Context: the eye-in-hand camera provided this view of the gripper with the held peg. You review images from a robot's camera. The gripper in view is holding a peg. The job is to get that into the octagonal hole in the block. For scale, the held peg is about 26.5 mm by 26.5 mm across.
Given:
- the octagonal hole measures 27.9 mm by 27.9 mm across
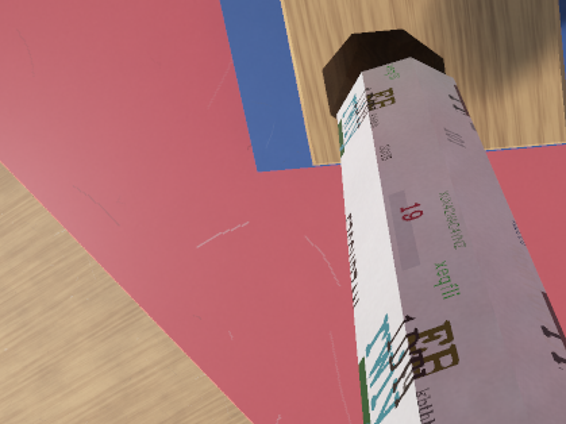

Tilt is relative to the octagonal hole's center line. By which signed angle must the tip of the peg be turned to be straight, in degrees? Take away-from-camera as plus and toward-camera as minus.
-7.7°
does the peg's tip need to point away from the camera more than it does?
no
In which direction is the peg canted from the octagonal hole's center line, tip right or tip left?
left
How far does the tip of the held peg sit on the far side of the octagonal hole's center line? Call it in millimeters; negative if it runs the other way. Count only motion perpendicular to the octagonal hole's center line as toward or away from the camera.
+1.6
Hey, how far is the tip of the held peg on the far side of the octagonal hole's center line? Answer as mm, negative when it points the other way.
+1.6
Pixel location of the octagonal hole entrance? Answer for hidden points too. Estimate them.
(386, 87)
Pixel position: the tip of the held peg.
(402, 118)
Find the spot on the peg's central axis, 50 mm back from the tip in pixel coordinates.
(432, 234)
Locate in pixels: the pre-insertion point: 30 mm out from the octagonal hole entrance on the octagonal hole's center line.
(366, 153)
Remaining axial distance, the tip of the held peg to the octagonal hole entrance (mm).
9.4 mm
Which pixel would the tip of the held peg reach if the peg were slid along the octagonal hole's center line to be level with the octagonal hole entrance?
(407, 98)
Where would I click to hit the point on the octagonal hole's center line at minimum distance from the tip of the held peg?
(380, 106)
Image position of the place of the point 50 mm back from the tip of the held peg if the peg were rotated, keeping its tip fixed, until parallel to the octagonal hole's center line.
(368, 257)
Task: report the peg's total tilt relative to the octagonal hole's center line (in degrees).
13.3°
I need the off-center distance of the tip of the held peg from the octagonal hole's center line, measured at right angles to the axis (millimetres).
5.6 mm
